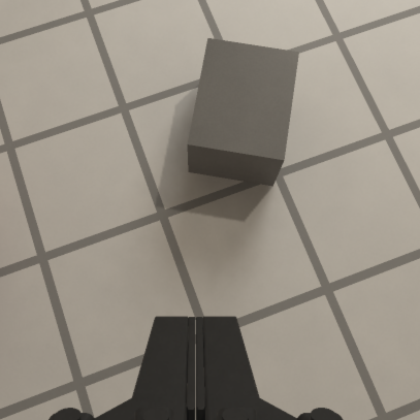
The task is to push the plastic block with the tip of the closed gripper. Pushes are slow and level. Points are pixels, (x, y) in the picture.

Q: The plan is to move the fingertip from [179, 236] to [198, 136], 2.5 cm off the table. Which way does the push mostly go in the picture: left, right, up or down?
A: up

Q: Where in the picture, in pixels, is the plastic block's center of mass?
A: [241, 114]

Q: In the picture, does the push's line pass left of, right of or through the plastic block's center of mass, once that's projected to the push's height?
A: Left of it

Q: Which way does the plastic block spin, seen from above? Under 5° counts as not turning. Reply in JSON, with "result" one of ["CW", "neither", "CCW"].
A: {"result": "CW"}
